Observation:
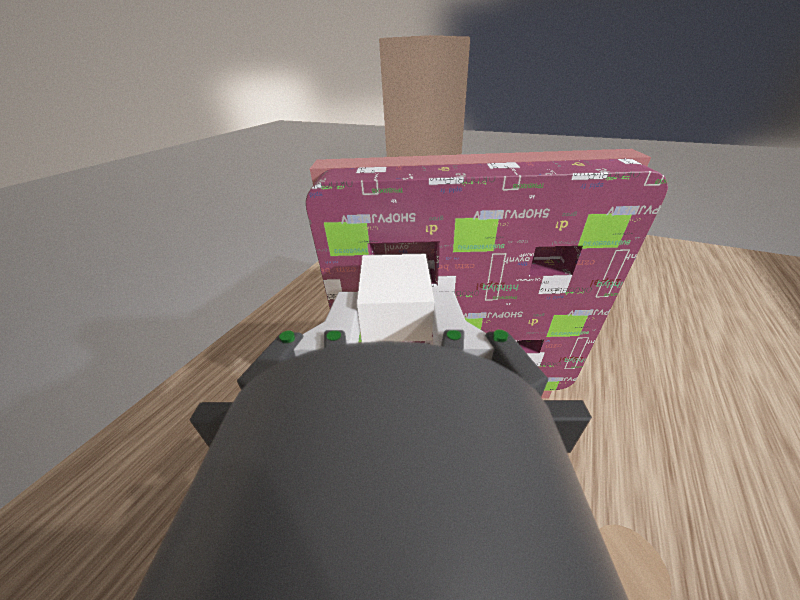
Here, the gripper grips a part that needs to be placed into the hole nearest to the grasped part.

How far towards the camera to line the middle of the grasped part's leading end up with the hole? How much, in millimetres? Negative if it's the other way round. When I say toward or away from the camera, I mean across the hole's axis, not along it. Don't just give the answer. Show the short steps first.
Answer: Leading end at [394, 273], hole at [404, 265]
Gap along the axis ≈ 9.2 mm
Pushed straight in, it lands at [395, 263]
Its miss has a component of 2.4 px nearer to the camera
Scale that way ≈ 1.75 px/mm
Offset = 2.4 / 1.75 = 1.4 mm
Answer: -1.4
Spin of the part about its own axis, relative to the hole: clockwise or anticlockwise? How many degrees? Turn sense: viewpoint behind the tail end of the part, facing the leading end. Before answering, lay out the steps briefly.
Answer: Across its leading end, its midline runs from [364, 274] to [424, 272]
Matched to the hole, that would run from [364, 275] to [424, 272]
So it's rolled about 2° clockwise
Answer: 2° clockwise
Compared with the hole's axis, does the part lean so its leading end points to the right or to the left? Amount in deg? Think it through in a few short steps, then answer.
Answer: Leading end at [394, 273]
30 mm back along its center line: [396, 316]
If it were straight, that would be at [393, 316]
The difference has a component of 3.2 px to the right
At about 2.55 px/mm, that's 3.2 / 2.55 = 1.3 mm
Its tail end leans asin(1.3 / 30) = 2° that way, so its leading end points to the left
Answer: 2° left
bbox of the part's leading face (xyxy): [362, 254, 425, 291]
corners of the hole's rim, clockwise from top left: [369, 245], [437, 242], [436, 284], [374, 286]
